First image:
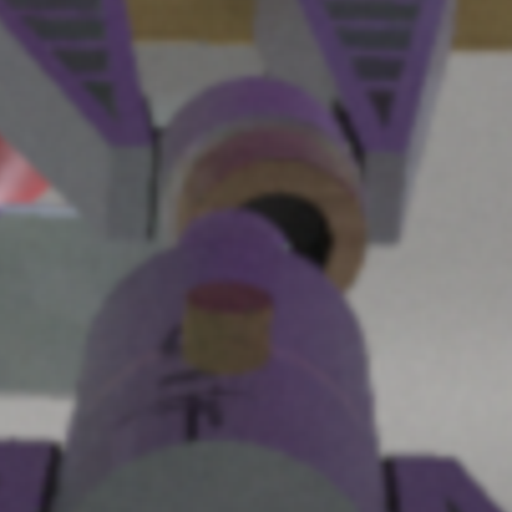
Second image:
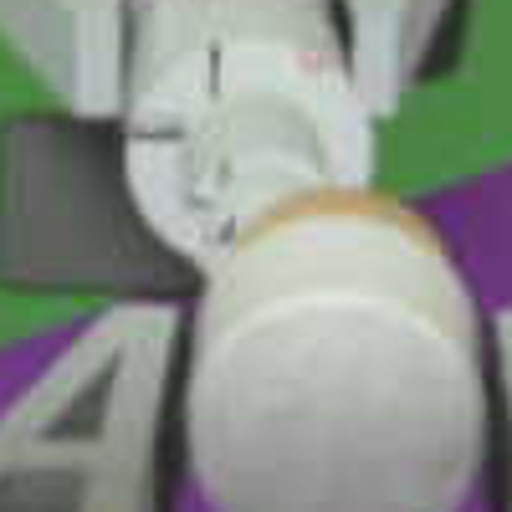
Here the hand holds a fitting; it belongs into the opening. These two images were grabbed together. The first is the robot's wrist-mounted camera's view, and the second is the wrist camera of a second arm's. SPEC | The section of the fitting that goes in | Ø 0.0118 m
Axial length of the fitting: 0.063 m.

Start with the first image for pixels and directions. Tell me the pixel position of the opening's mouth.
(276, 245)
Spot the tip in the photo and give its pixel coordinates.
(230, 263)
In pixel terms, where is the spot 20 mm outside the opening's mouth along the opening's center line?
(304, 324)
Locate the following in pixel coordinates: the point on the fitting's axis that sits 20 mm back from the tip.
(227, 343)
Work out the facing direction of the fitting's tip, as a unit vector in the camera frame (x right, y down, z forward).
[0.01, -0.33, 0.94]
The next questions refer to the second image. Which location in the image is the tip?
(271, 261)
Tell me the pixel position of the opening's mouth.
(337, 290)
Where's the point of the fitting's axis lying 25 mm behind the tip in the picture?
(251, 160)
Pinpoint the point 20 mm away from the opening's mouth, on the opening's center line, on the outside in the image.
(339, 197)
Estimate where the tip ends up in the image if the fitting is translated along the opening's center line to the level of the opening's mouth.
(267, 305)
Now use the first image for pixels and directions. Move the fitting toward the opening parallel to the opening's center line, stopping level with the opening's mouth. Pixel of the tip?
(221, 231)
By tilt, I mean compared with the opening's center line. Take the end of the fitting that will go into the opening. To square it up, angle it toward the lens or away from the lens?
Toward the lens
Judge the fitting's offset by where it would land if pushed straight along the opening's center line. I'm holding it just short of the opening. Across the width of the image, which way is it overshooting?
To the left.
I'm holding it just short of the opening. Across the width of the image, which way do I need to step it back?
To the right.
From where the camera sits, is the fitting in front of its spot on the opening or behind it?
in front
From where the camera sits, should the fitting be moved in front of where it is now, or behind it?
behind
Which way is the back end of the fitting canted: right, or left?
It's canted left.
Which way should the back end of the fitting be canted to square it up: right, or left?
It should be canted right.
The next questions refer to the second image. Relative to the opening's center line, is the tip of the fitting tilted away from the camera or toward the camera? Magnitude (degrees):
Toward, 1.3°
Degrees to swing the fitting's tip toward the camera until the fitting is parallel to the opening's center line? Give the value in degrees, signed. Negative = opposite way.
-1.3
